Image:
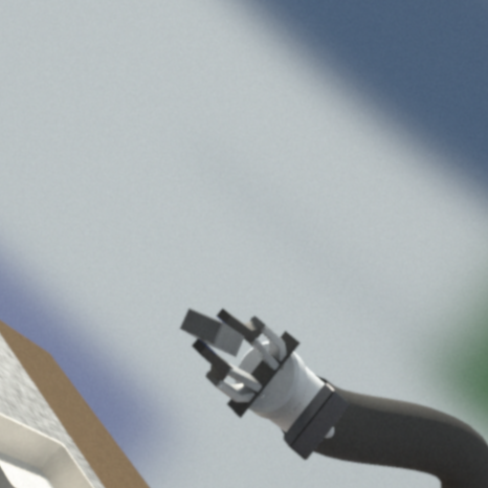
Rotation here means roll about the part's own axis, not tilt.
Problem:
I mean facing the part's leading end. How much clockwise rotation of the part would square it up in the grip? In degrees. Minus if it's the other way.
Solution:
17

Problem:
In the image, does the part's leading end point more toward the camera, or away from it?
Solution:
Toward

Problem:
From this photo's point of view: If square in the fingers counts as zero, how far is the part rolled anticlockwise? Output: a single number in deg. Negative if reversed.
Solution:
17
